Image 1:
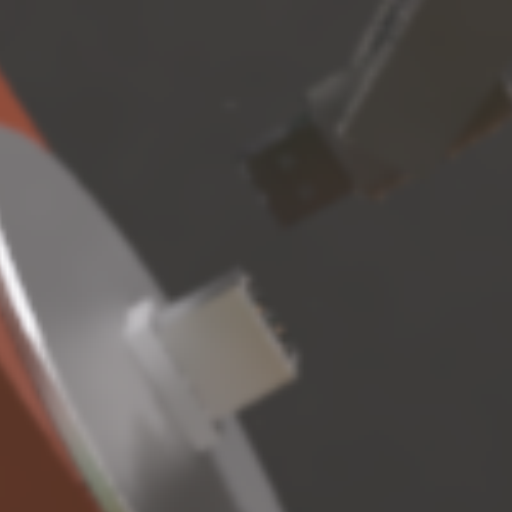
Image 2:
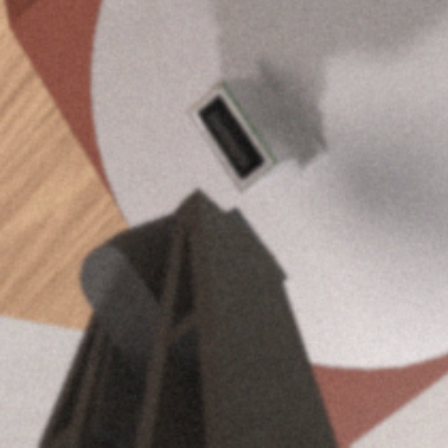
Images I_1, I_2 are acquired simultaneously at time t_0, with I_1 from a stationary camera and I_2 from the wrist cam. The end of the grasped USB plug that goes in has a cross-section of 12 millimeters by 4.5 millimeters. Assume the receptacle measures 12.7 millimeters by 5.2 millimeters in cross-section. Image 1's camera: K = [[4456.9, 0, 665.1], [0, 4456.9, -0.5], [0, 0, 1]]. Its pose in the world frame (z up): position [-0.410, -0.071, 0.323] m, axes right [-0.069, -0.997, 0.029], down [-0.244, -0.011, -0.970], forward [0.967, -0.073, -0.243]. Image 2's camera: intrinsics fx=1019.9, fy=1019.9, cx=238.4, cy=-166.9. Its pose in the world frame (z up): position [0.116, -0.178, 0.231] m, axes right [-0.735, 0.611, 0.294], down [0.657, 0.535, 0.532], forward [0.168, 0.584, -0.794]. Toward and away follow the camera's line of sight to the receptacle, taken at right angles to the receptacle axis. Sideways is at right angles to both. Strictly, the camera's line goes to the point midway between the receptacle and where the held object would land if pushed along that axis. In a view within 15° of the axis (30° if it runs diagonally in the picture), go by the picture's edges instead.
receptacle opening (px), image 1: (268, 321)
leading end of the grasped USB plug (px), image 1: (259, 191)
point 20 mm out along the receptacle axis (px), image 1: (394, 249)
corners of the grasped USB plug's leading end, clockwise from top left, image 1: (237, 150), (281, 221), (282, 232), (237, 161)
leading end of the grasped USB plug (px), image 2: (252, 250)
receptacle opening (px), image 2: (230, 136)
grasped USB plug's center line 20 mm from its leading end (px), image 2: (193, 281)
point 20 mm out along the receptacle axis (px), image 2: (175, 150)
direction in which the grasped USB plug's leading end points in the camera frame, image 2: [0.37, 0.18, 0.91]
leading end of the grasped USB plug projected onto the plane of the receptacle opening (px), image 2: (271, 240)
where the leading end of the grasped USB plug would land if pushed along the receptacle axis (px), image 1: (210, 219)

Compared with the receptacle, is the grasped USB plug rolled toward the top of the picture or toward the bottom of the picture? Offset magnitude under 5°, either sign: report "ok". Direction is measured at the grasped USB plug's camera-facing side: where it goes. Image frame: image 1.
ok

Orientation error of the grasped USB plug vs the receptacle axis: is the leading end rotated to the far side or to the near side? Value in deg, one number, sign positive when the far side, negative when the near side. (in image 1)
0
